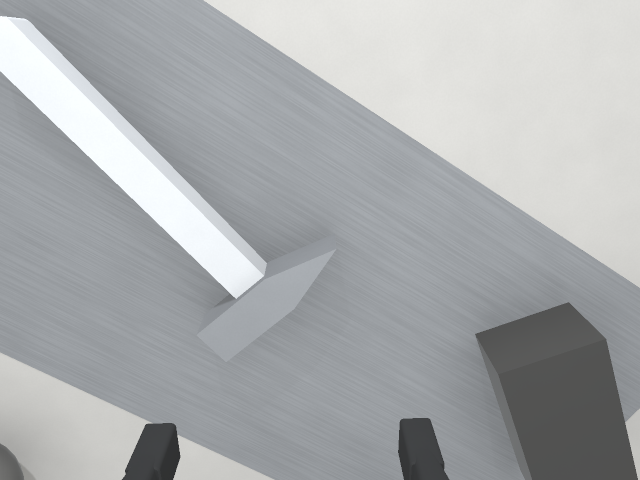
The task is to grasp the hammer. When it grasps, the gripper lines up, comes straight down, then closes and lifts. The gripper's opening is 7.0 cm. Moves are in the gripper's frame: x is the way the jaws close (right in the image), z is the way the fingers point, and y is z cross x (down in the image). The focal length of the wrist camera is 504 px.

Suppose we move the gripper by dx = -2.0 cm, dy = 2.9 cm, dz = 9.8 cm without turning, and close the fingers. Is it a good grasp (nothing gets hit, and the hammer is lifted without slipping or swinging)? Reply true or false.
false

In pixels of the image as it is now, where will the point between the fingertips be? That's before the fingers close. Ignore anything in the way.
(261, 347)

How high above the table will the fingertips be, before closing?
0.9 cm

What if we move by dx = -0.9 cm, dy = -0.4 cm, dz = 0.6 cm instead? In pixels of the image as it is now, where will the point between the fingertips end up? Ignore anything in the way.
(262, 416)

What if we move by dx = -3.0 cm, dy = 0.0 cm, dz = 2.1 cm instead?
(207, 398)

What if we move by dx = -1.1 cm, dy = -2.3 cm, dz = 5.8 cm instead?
(265, 291)
